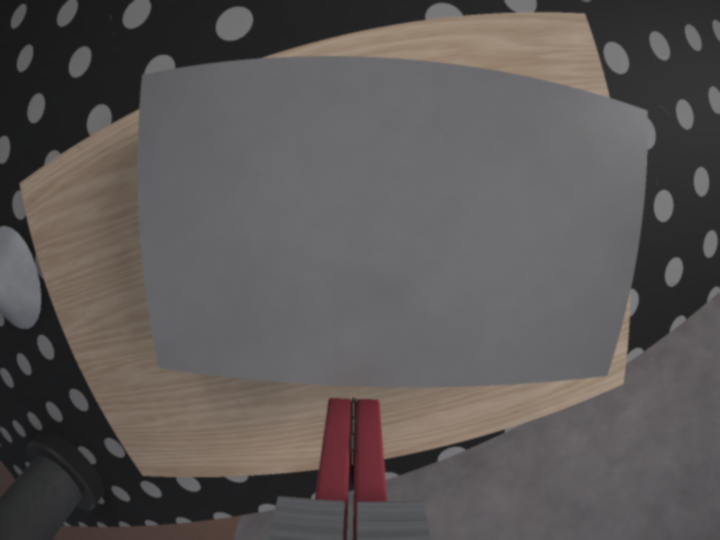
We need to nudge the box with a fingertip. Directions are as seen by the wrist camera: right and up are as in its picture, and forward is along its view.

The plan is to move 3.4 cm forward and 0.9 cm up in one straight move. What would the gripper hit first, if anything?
Nothing

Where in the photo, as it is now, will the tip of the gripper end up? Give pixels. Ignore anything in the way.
(354, 376)
